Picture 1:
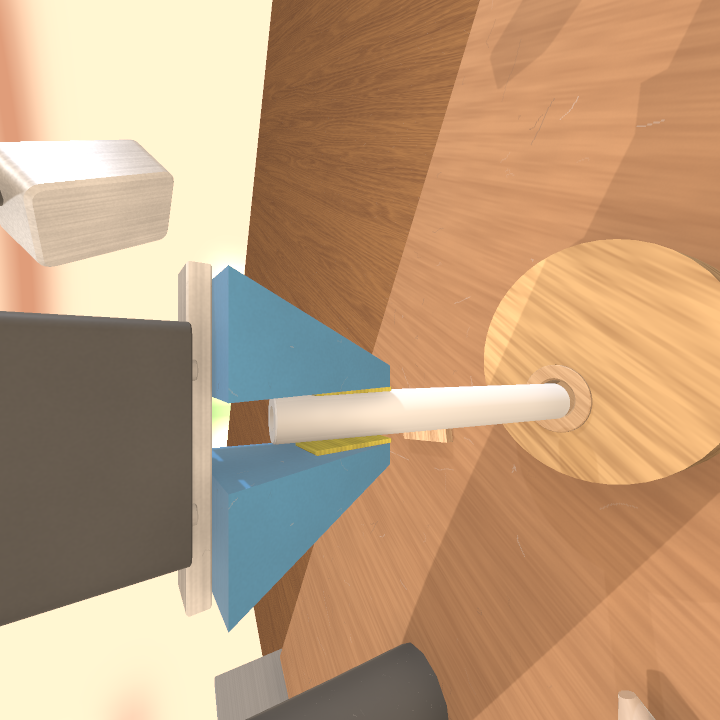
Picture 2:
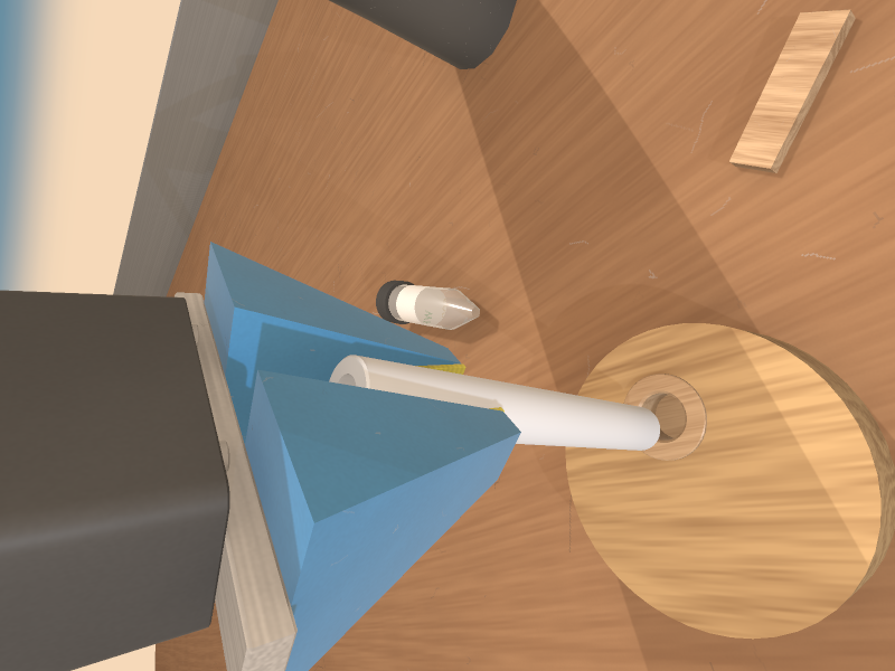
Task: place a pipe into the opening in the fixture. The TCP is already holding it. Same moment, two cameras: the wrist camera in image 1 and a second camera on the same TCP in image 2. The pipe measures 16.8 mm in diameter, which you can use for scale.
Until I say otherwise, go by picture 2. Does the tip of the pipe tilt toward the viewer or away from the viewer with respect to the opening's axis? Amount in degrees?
5° away
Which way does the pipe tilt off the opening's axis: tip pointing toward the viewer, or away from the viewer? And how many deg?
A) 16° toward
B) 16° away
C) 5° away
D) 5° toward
C
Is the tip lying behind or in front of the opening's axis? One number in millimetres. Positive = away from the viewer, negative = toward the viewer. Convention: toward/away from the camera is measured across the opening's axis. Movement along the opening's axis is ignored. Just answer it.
4
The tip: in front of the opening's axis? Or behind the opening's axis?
behind
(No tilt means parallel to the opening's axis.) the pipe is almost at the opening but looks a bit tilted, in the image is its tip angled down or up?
its tip is angled down.
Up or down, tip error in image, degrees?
Down 5°
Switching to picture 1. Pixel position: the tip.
(553, 401)
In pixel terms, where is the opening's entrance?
(554, 398)
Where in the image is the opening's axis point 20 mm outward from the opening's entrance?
(529, 400)
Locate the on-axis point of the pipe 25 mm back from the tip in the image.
(514, 403)
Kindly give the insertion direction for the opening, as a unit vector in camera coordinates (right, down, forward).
[0.87, 0.00, 0.49]
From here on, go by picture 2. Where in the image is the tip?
(638, 428)
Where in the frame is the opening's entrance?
(660, 416)
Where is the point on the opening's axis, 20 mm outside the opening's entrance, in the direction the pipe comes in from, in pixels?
(633, 417)
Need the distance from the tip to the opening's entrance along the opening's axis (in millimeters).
10
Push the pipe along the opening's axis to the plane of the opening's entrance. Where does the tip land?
(652, 427)
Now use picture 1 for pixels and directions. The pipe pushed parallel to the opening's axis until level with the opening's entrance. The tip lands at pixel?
(566, 399)
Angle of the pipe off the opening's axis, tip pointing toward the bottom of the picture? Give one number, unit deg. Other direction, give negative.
1
